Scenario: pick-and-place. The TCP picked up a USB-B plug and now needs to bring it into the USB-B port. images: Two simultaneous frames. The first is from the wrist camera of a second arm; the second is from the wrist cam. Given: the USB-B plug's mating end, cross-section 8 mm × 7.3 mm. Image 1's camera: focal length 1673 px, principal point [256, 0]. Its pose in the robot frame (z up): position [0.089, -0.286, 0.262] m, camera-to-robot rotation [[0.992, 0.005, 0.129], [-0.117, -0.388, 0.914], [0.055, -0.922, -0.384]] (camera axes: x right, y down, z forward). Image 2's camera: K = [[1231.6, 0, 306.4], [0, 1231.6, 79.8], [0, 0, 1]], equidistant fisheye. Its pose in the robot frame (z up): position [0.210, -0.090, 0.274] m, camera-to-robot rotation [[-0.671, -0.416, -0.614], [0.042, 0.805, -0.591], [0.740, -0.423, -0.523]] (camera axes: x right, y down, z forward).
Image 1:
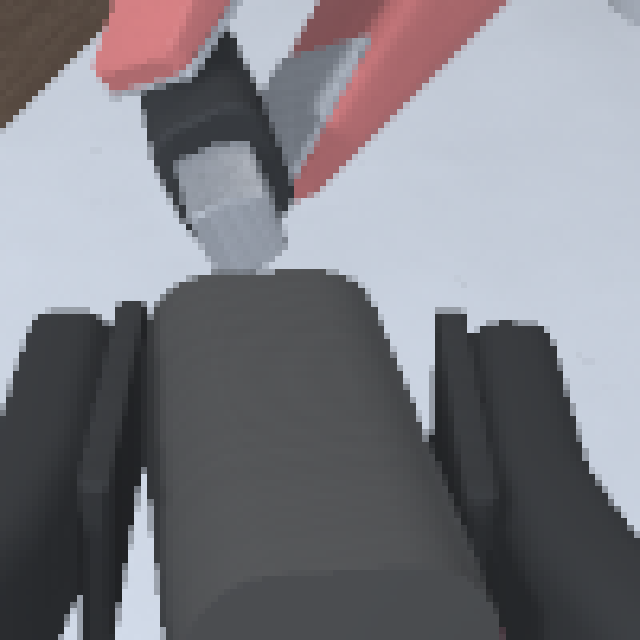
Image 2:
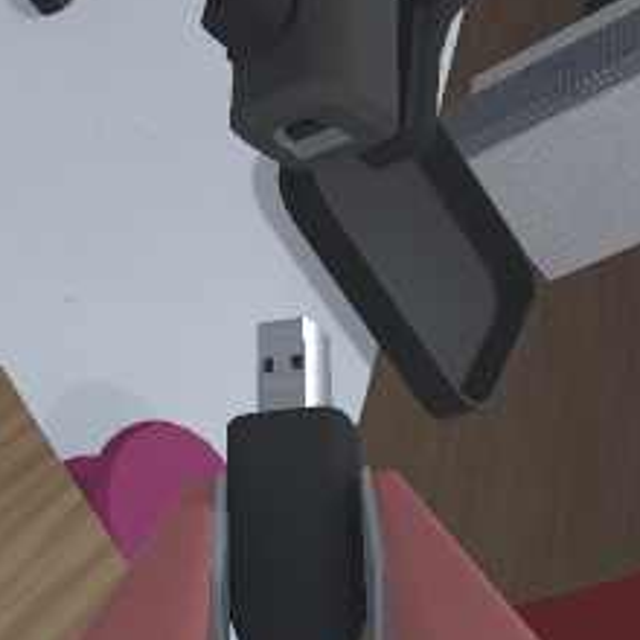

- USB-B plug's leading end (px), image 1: [241, 237]
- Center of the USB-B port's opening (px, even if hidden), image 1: [265, 381]
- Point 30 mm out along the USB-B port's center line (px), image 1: [224, 214]
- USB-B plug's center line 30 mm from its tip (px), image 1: [203, 103]
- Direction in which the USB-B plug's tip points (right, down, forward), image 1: [0.14, 0.35, -0.92]
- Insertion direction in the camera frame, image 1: [0.12, 0.30, -0.95]
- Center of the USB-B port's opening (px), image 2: [308, 137]
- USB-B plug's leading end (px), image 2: [289, 329]
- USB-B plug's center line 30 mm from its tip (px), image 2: [297, 572]
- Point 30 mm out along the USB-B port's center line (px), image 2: [302, 351]
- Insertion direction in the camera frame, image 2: [0.02, -0.84, 0.54]
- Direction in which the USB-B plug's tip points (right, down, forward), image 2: [-0.03, -0.83, 0.56]
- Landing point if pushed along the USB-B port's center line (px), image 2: [296, 136]
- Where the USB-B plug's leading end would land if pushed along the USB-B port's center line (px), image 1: [281, 392]
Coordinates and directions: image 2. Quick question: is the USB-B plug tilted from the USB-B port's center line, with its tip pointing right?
No
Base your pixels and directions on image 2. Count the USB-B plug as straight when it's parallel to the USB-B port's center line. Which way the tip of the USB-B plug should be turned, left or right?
It should be turned to the right.
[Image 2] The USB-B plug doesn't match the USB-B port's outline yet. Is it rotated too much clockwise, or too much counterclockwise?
It's rotated too much clockwise.
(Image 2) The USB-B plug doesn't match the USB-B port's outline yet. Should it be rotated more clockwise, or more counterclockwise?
It should be rotated more counterclockwise.
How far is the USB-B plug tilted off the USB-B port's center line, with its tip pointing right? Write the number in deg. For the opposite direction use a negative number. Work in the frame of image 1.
1
